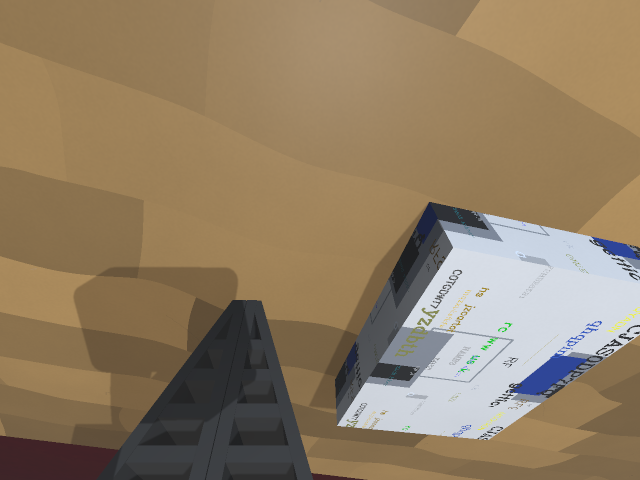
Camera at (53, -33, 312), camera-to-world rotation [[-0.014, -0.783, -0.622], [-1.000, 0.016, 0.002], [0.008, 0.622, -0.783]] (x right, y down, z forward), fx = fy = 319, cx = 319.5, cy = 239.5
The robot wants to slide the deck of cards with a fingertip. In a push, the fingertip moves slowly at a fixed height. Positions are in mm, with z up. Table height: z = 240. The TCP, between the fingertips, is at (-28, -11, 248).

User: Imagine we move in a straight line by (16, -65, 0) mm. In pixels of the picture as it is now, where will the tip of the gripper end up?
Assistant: (471, 277)

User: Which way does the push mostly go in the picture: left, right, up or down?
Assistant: right

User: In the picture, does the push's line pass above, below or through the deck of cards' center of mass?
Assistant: Above it

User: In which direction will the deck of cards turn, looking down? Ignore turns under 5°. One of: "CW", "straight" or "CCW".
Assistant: CW
